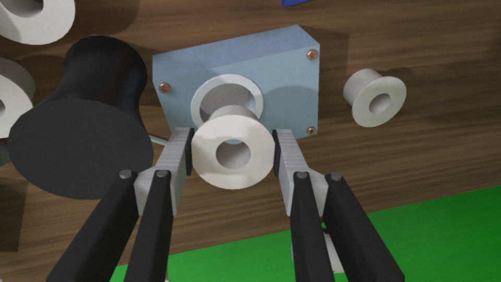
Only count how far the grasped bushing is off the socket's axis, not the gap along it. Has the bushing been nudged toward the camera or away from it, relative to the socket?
Away from it

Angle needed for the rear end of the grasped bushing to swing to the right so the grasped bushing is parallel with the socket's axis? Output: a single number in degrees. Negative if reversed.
9

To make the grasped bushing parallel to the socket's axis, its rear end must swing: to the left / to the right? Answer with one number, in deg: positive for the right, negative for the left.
9

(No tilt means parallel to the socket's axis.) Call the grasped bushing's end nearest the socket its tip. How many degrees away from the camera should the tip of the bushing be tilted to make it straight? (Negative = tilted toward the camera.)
-13°

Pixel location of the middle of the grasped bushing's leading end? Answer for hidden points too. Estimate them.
(233, 130)

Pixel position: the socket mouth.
(228, 109)

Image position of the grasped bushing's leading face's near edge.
(225, 105)

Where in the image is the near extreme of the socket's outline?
(219, 85)

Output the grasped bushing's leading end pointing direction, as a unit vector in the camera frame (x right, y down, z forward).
[-0.04, -0.47, 0.88]

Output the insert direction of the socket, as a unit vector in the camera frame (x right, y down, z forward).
[-0.24, -0.60, 0.76]

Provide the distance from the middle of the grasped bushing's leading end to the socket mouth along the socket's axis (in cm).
1.89 cm

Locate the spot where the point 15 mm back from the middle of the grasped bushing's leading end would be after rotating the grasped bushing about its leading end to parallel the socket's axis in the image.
(238, 145)

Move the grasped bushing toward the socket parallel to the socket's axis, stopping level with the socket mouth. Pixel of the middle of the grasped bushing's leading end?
(228, 114)

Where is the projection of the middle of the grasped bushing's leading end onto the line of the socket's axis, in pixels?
(233, 125)
